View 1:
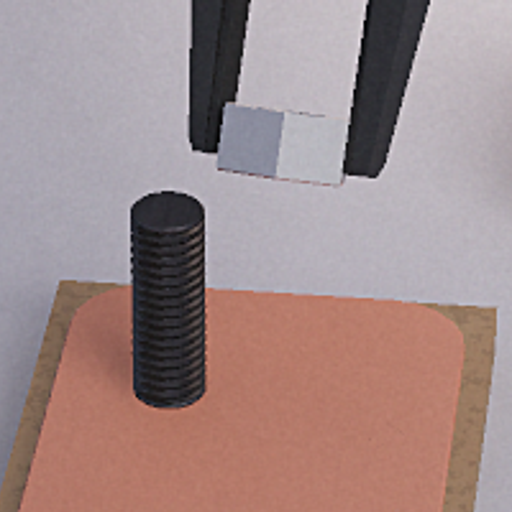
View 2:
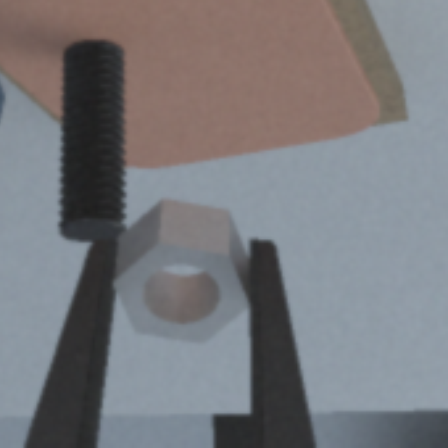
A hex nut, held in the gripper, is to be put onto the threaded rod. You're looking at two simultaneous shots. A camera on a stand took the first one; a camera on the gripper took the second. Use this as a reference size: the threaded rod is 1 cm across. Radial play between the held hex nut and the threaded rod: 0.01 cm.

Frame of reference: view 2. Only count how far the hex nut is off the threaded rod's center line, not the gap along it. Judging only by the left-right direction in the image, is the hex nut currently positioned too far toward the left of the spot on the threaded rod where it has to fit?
No

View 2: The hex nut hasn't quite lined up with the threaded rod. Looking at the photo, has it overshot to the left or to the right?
It has overshot to the right.

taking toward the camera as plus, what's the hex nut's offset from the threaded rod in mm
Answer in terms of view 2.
+7 mm

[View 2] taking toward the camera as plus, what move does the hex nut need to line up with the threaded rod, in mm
-7 mm

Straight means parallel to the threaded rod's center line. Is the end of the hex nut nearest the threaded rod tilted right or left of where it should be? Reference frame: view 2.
right

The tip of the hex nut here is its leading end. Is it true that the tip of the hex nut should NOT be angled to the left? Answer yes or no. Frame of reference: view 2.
no

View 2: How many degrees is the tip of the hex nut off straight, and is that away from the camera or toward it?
30°, away from the camera

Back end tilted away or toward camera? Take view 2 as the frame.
toward

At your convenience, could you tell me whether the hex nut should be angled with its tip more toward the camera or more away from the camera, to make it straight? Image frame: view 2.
Toward
